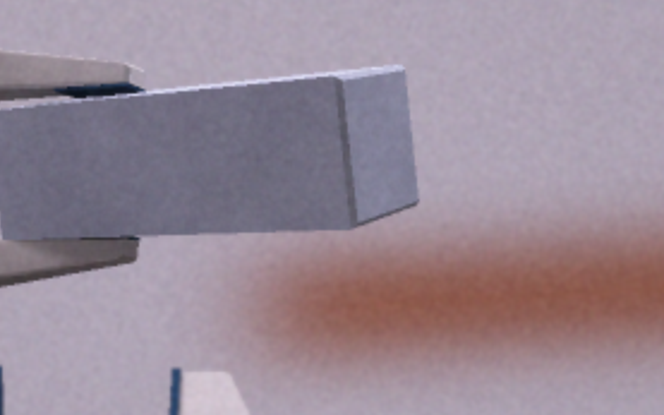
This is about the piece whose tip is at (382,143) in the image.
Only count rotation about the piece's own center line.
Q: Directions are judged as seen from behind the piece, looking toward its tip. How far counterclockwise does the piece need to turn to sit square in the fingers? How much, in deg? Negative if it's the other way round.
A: 16
